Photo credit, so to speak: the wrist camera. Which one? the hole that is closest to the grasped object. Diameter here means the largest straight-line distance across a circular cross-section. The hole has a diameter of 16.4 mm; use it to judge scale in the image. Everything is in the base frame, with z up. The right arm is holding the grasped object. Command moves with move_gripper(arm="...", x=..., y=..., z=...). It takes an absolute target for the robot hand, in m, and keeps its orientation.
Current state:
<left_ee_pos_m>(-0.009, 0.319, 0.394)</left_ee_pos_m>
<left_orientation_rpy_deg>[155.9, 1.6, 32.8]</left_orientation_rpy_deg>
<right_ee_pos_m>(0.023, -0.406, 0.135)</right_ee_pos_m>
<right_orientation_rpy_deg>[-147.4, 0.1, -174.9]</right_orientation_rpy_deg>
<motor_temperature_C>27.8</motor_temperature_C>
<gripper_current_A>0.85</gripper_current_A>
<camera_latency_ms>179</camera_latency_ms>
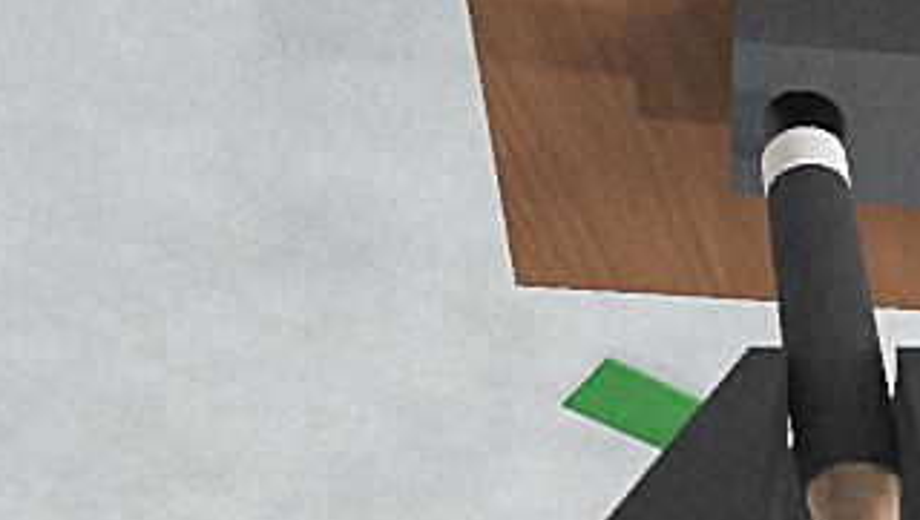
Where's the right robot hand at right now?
(0.023, -0.406, 0.135)
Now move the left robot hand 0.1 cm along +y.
move_gripper(arm="left", x=-0.009, y=0.320, z=0.394)
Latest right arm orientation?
[-147.4, 0.1, -174.9]
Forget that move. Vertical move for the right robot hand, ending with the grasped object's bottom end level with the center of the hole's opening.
move_gripper(arm="right", x=0.023, y=-0.406, z=0.126)
